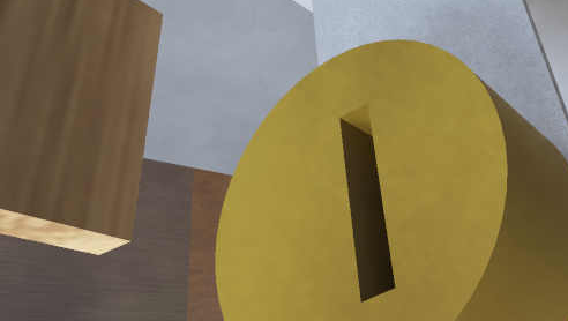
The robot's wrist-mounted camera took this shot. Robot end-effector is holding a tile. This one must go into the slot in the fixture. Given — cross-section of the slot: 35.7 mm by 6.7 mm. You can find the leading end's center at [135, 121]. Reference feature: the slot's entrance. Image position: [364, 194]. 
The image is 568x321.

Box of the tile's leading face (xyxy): [100, 14, 164, 255]
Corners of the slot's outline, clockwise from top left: [339, 117], [367, 102], [395, 287], [361, 302]
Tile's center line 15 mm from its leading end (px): [21, 73]
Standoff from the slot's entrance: 40.4 mm
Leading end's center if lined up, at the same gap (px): [175, 108]
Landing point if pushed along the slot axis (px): [331, 201]
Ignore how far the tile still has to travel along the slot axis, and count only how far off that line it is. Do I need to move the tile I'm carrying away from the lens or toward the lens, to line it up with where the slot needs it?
I need to move it toward the lens.
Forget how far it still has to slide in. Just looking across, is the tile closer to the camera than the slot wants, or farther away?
farther away
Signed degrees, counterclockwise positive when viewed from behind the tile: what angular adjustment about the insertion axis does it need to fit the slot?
+3
